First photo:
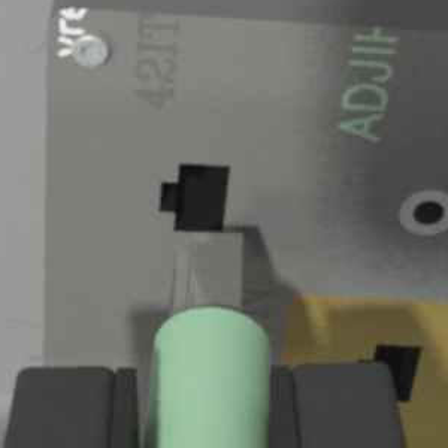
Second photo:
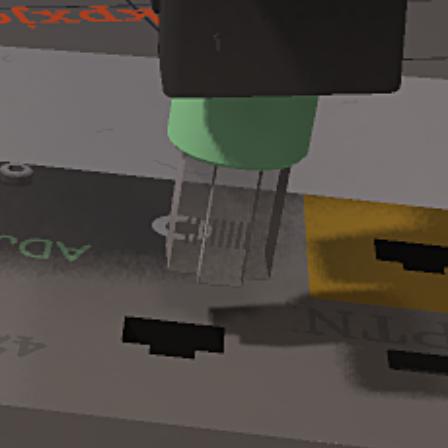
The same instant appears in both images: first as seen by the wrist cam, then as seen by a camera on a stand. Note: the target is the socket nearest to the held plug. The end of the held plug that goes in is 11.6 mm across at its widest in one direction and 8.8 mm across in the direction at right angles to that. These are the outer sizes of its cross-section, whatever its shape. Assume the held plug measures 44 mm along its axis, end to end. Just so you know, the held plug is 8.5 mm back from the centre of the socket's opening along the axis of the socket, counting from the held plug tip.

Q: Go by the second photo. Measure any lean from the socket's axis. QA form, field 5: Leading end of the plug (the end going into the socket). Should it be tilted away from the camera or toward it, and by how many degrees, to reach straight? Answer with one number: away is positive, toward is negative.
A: -3°

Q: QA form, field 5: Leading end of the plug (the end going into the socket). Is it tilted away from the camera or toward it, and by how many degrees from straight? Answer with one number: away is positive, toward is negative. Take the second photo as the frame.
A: 3°

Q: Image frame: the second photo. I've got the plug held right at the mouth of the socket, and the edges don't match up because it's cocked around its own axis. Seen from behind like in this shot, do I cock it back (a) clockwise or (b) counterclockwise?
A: a

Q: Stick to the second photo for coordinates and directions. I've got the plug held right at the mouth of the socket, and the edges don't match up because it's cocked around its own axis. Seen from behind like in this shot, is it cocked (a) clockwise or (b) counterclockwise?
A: b

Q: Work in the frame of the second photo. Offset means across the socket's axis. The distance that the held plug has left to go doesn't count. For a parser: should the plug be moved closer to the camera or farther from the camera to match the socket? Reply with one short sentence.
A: It should be moved closer to the camera.

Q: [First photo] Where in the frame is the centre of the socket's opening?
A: [201, 199]

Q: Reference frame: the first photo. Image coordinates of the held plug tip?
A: [217, 264]

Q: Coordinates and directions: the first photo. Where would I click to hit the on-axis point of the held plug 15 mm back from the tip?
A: [212, 350]

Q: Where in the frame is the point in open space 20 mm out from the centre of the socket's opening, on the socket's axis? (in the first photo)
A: [201, 304]

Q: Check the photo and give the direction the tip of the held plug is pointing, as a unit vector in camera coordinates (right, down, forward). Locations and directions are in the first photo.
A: [0.06, -0.53, 0.85]

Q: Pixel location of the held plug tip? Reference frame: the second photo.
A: [216, 263]

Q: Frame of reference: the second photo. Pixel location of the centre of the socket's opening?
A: [173, 334]

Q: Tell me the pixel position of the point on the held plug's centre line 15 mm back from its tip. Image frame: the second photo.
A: [237, 144]

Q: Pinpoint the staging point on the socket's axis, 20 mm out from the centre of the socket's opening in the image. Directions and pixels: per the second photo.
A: [194, 174]

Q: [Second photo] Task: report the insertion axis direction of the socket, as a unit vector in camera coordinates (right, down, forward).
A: [-0.07, 0.85, 0.52]

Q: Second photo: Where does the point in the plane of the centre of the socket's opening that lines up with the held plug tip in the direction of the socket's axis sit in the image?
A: [207, 329]

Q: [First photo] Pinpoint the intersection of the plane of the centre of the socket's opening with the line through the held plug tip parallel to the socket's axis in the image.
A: [216, 222]
